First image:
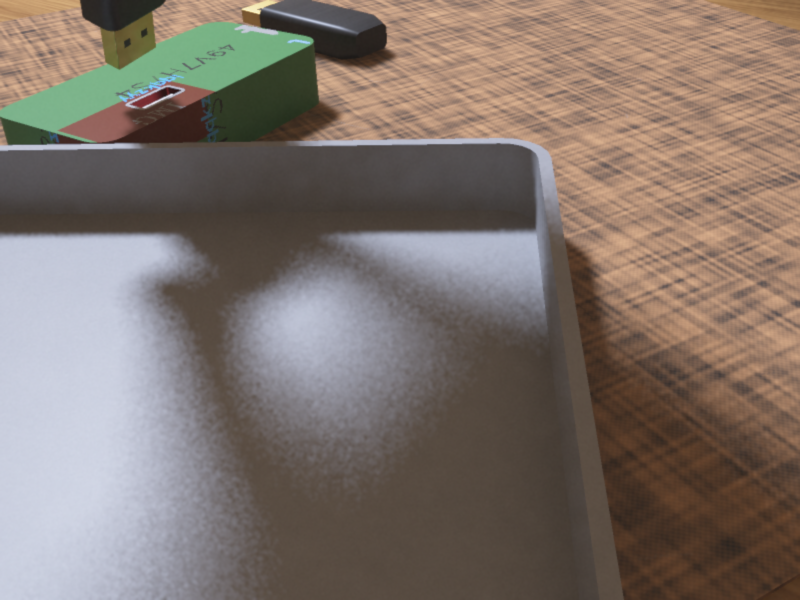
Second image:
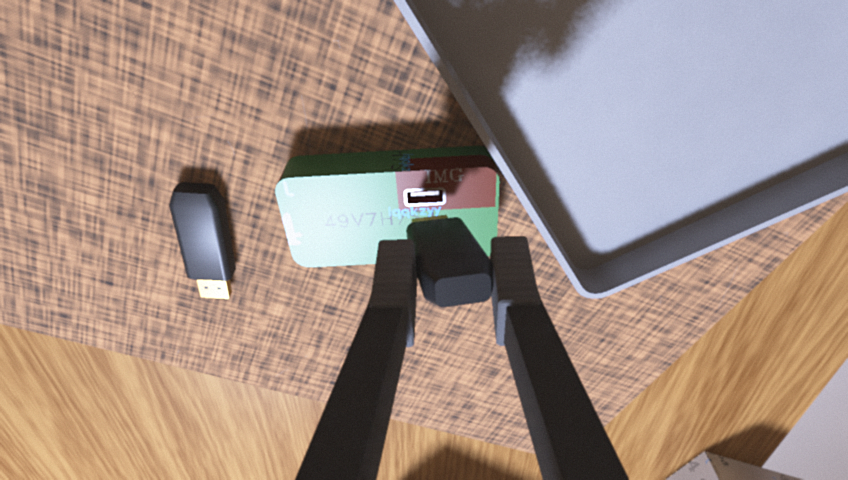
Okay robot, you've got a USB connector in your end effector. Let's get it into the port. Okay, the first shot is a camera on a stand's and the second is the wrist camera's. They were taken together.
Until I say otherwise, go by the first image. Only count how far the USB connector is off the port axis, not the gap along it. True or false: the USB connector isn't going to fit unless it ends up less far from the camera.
True
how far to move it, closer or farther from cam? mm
closer, 2.5 mm
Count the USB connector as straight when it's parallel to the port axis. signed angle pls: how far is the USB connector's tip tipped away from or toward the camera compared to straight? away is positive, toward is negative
+17°
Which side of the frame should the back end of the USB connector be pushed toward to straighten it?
Left
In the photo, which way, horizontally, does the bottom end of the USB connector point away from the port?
Left
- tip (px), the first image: (131, 55)
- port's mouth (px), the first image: (155, 97)
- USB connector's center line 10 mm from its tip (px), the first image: (126, 17)
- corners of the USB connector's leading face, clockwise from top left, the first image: (104, 63), (142, 40), (156, 47), (119, 71)
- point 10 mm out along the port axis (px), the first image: (147, 55)
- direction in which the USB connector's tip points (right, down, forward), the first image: [-0.10, 0.65, 0.75]
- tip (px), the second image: (429, 222)
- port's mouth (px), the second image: (424, 197)
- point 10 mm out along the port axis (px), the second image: (425, 212)
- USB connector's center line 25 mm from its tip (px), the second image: (442, 249)
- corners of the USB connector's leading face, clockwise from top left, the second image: (411, 218), (446, 214), (447, 226), (412, 231)
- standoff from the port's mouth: 9.8 mm
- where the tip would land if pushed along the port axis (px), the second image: (428, 207)
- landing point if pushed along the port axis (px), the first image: (139, 96)
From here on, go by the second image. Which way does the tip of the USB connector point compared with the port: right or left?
Left
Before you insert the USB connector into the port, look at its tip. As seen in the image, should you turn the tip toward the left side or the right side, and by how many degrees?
The right side, 8 degrees
